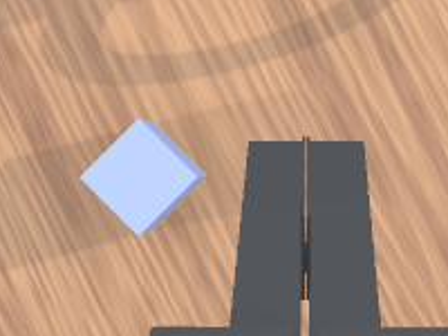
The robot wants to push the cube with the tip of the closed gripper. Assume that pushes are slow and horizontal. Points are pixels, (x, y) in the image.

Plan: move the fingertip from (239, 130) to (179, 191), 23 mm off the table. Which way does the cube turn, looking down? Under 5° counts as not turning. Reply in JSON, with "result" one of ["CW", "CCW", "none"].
{"result": "CW"}
